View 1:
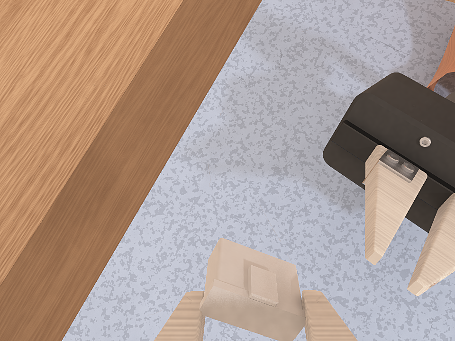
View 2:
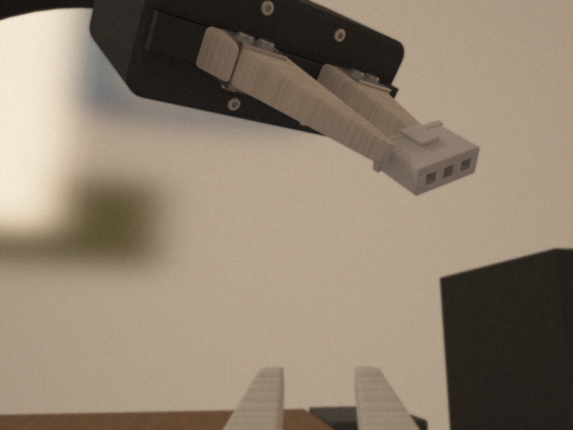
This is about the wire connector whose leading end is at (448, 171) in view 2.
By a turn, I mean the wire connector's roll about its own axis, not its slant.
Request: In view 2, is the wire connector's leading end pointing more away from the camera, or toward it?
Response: Toward

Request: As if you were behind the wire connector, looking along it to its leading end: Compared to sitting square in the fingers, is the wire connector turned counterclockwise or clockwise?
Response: Clockwise
